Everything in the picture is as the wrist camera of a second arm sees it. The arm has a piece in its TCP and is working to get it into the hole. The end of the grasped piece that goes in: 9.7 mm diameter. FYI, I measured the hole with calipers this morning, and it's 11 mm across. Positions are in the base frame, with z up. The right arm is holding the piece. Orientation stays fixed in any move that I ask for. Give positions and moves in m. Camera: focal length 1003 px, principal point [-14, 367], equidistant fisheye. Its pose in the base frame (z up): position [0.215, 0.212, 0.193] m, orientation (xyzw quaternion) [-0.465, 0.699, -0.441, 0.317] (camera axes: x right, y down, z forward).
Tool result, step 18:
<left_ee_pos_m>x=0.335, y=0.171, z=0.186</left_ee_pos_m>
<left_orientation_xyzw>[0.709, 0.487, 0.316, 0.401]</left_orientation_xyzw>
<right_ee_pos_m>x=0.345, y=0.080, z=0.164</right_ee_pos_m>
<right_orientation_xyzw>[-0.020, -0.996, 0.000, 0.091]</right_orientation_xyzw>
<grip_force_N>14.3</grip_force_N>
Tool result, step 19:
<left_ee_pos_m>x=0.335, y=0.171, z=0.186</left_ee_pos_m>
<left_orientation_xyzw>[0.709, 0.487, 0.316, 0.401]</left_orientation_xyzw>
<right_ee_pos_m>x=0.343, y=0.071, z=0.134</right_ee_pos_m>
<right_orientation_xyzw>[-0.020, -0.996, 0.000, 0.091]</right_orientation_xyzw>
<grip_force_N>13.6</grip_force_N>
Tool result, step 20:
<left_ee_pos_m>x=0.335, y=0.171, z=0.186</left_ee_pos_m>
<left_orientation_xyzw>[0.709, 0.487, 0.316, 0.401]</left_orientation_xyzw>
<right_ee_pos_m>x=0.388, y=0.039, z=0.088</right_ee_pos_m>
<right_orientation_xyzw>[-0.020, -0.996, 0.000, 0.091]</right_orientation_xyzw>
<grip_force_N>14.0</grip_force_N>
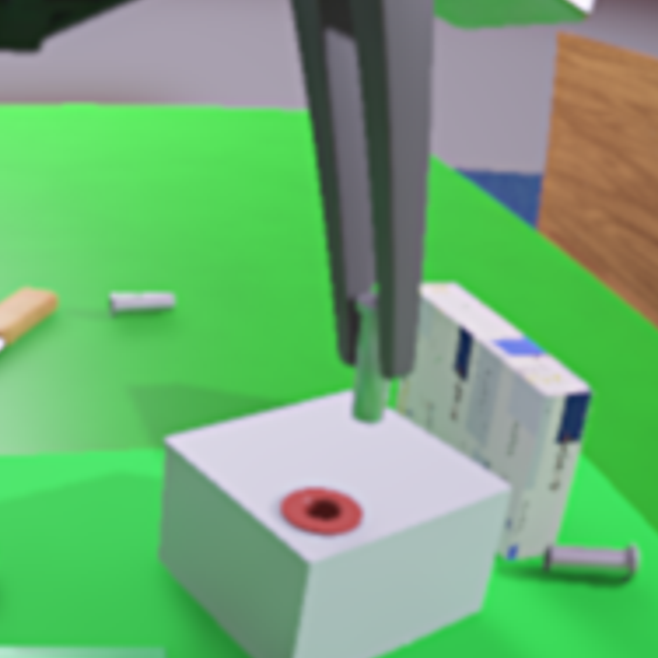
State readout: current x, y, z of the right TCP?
x=0.388, y=0.039, z=0.088
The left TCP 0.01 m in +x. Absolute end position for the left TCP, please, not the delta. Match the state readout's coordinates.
x=0.345, y=0.171, z=0.186
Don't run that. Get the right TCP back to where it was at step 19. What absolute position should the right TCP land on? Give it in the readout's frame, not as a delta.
x=0.343, y=0.071, z=0.134
